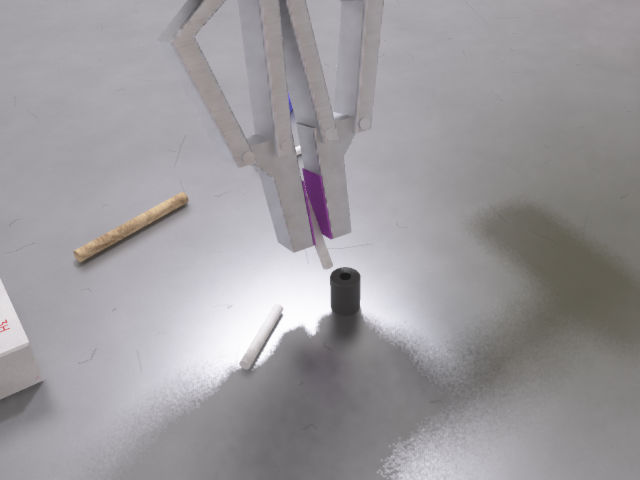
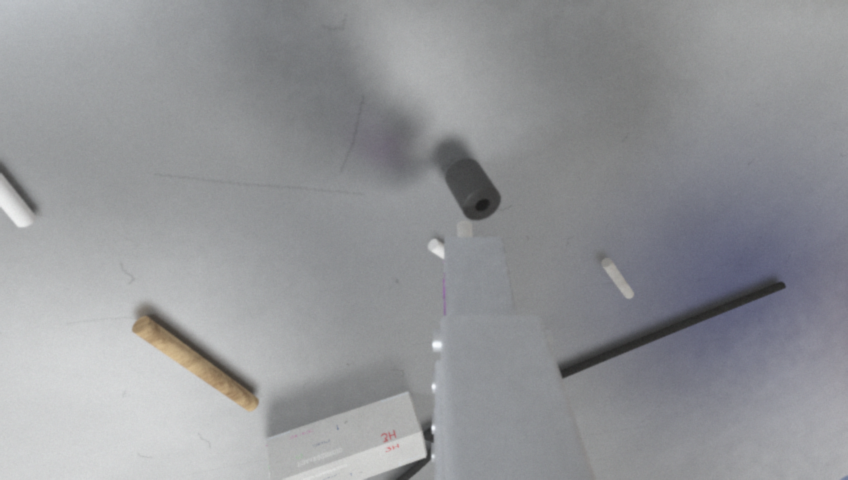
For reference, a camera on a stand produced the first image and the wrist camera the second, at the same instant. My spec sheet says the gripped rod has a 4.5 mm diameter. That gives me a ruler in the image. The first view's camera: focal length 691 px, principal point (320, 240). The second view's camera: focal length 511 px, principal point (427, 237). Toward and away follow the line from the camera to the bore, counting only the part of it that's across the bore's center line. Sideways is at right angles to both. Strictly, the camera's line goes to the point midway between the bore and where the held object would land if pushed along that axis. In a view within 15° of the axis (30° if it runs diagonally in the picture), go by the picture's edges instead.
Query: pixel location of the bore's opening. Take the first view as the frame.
(345, 276)
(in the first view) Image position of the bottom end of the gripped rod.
(328, 266)
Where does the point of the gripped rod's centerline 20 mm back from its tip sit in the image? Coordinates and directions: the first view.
(312, 225)
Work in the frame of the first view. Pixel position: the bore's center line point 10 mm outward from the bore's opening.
(345, 257)
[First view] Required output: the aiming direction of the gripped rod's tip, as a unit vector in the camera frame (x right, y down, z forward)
[0.31, 0.85, 0.43]
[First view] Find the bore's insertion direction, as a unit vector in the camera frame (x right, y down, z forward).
[0.02, 0.79, 0.61]
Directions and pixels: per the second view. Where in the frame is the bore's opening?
(482, 205)
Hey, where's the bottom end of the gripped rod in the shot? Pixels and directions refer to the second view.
(464, 225)
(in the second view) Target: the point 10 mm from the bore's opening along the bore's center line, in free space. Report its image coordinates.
(495, 225)
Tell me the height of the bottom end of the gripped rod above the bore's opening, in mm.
2 mm
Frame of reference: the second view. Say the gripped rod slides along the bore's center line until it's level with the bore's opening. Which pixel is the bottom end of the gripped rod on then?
(461, 220)
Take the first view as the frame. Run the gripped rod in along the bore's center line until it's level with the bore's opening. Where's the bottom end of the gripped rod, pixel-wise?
(328, 270)
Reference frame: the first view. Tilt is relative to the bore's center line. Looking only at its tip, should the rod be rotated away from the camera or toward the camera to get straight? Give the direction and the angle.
Away from the camera, 11°
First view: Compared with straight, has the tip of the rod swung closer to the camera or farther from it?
closer
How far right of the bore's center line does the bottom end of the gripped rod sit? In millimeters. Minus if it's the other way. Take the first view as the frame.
-7
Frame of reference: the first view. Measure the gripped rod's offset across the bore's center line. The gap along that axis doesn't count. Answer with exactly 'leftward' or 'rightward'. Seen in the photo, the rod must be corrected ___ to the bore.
rightward
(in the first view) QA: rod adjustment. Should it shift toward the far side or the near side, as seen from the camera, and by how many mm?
Near side, 4 mm
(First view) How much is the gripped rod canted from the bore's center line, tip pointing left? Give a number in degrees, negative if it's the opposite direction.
-17
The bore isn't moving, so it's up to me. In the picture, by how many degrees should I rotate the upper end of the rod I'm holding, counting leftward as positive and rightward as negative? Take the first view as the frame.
-17°
